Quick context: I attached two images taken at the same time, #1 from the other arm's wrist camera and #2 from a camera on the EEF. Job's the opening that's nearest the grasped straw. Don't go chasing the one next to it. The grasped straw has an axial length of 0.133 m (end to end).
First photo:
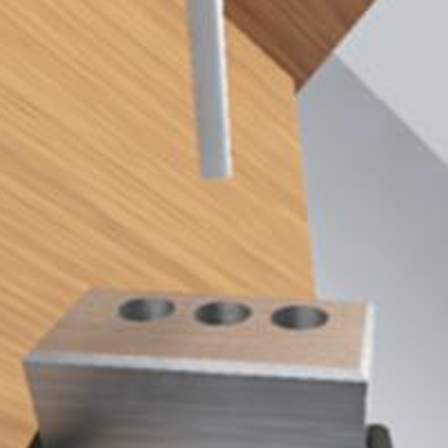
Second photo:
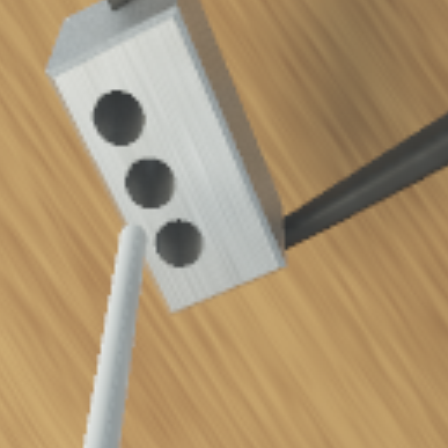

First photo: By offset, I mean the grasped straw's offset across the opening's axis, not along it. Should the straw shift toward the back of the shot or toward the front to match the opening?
Toward the front
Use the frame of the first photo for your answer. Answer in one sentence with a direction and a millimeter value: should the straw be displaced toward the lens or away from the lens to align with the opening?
It should be displaced 2.2 mm toward the lens.
